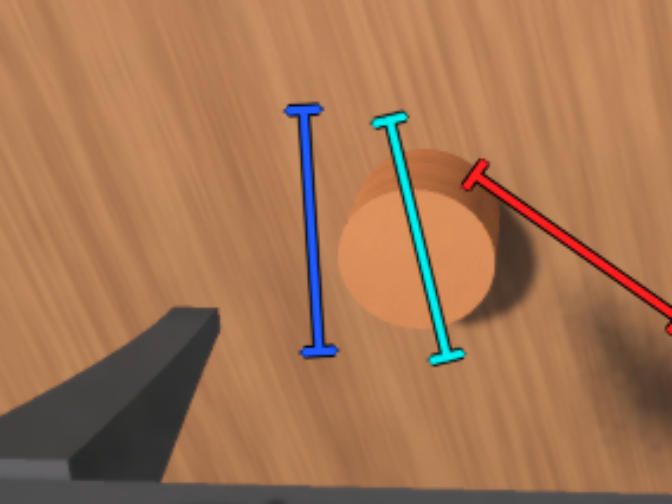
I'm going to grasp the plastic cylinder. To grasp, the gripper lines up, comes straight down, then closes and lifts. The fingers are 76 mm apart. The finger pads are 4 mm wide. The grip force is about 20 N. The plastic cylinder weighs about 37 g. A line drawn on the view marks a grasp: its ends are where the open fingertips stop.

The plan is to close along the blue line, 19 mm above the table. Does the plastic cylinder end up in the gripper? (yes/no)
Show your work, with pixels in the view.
Open fingertips: (319, 351) and (303, 110)
Way in: clear.
Between the pads: nothing. They close 7 mm to the side of it.
Answer: no
